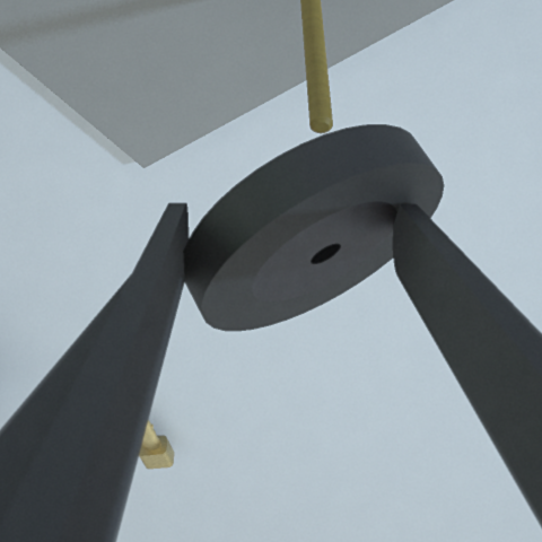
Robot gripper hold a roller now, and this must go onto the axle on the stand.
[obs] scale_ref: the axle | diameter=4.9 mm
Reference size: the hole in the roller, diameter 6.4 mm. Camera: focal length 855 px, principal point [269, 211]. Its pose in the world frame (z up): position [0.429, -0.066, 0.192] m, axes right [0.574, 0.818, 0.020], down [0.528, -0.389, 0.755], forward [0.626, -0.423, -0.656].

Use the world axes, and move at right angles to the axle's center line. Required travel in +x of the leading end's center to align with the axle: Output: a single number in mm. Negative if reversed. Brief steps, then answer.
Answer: Move right ≈ 5.3 mm, along [0.50, 0.87, 0.00]
Move away from the camera ≈ 0.5 mm, along [0.87, -0.50, 0.00]
x: 5.3 × 0.5 + 0.5 × 0.87 = 3.1 mm
Answer: 3.1

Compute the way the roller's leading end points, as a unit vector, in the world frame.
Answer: [-0.41, -0.26, -0.87]

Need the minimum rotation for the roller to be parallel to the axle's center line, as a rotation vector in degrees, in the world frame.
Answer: [15, -25, 0]

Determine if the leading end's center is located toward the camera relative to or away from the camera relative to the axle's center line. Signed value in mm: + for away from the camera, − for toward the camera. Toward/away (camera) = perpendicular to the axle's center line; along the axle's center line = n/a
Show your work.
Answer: Leading end at [300, 213], axle at [321, 127]
Gap along the axis ≈ 23.3 mm
Pushed straight on, it lands at [295, 128]
Its miss has a component of 1.8 px toward the camera
Scale that way ≈ 3.51 px/mm
Offset = 1.8 / 3.51 = 0.5 mm
Answer: -0.5

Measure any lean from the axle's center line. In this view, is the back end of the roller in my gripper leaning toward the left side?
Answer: No

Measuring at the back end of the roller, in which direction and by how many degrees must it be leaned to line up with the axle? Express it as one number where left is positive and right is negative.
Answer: +25°

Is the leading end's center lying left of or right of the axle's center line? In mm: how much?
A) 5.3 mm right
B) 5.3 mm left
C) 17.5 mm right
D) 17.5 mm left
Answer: B

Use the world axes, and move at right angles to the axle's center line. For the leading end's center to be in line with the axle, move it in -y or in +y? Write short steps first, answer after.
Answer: Move right ≈ 5.3 mm, along [0.50, 0.87, 0.00]
Move away from the camera ≈ 0.5 mm, along [0.87, -0.50, 0.00]
y: 5.3 × 0.87 + 0.5 × -0.5 = 4.4 mm
Answer: +y

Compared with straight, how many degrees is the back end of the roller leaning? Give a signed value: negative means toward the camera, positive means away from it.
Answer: +15°

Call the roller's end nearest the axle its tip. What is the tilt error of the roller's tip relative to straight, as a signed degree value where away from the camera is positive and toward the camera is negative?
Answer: -15°
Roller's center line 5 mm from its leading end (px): [313, 234]
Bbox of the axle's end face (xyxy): [314, 122, 329, 133]
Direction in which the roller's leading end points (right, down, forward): [-0.46, -0.78, 0.42]
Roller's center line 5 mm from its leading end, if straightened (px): [302, 233]
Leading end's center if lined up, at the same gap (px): [329, 213]
